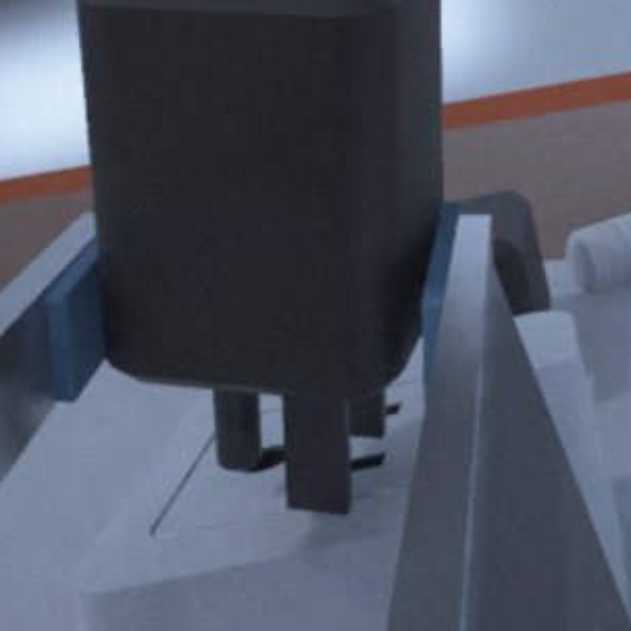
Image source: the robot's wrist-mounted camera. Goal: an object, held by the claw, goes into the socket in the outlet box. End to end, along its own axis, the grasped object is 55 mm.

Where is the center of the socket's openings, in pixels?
[315, 448]
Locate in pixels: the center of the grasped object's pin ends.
[292, 466]
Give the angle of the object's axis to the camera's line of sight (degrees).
55 degrees
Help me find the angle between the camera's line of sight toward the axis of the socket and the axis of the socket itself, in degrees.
68 degrees
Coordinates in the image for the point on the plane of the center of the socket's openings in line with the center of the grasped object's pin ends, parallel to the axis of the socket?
[299, 491]
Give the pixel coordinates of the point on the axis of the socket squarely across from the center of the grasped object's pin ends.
[310, 424]
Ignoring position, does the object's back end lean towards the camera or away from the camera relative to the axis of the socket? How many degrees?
towards, 12 degrees
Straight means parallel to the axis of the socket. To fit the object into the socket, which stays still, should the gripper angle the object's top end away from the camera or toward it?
Angle the top end 12 degrees away from the camera.
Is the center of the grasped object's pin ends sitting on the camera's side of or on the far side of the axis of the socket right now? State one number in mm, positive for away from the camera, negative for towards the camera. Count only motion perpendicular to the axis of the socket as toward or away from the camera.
-9.5
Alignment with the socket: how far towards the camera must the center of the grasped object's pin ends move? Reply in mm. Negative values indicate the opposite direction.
-9.5
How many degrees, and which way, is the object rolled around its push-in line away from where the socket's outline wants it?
8° clockwise.
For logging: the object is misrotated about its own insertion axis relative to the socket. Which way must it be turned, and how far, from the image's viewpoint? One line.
counterclockwise 8 degrees
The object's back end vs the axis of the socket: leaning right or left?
right
